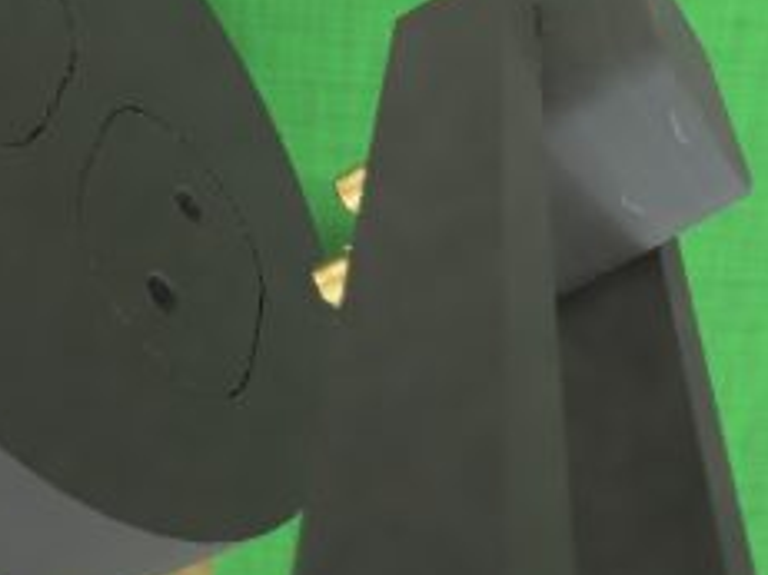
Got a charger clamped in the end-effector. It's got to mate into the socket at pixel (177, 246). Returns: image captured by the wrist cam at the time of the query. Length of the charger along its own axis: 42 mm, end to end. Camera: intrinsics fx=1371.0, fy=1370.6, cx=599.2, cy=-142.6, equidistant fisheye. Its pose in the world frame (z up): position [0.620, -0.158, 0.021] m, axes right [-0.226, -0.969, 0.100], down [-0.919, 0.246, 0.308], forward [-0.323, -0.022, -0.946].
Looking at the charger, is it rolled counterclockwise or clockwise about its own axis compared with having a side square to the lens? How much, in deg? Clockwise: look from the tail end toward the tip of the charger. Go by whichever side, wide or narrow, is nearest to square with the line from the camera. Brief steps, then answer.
Across its tip, its midline runs from (321, 223) to (344, 253)
Square to the camera, that would run from (323, 221) to (343, 256)
So it's rolled about 23° counterclockwise
Answer: 23 degrees counterclockwise
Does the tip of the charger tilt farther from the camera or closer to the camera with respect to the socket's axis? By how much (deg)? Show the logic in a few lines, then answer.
If it were straight, the charger would be seen about 68° from end-on
It's seen about 68° from end-on
Its tail end leans 68 - 68 = 0°
Answer: 0 degrees
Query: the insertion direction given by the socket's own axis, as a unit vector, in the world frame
[-0.30, 0.96, 0.00]
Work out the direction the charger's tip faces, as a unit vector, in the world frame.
[-0.30, 0.96, 0.00]
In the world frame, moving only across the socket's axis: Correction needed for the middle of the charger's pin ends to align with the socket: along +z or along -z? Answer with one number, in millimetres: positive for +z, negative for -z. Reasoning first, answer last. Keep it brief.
Move down in the image ≈ -7.5 mm, along [-0.86, -0.27, 0.43]
Move farther from the camera ≈ 14.3 mm, along [-0.41, -0.13, -0.90]
z: -7.5 × 0.43 + 14.3 × -0.9 = -16.1 mm
Answer: -16.1
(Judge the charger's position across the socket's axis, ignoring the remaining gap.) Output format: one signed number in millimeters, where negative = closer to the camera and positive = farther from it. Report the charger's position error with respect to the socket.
-14.3
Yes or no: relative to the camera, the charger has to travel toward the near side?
No
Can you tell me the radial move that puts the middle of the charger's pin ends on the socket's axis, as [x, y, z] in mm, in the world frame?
[0.6, 0.2, -16.1]
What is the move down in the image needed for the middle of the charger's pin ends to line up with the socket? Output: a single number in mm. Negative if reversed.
-7.5
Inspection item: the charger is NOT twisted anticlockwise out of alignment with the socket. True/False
True
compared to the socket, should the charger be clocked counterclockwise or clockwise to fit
counterclockwise
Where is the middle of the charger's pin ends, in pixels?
(333, 238)
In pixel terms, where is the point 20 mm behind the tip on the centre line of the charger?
(495, 150)
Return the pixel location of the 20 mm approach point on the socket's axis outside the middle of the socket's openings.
(310, 173)
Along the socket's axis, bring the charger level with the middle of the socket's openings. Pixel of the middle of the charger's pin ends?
(157, 331)
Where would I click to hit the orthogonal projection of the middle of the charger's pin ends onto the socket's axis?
(340, 156)
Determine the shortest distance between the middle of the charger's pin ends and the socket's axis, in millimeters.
16.1
